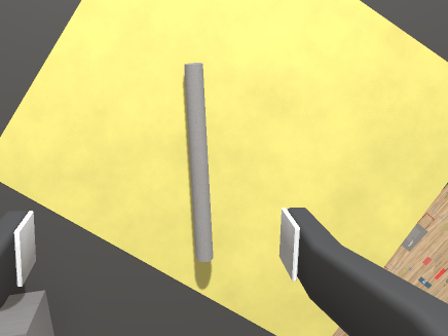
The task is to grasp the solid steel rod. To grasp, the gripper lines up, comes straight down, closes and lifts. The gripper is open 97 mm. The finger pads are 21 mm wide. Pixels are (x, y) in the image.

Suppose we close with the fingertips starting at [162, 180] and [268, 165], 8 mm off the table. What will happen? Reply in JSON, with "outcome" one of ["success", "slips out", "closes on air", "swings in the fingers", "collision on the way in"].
{"outcome": "success"}
